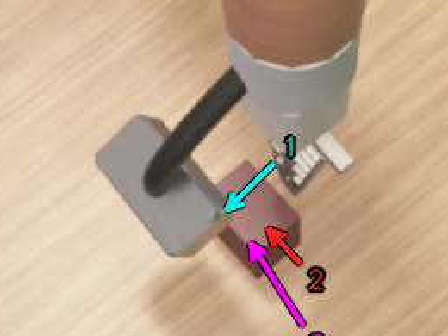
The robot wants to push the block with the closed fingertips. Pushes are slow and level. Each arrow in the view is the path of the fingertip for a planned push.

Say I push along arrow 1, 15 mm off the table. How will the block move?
It slides, and turns counterclockwise by about 25° (seen from above).
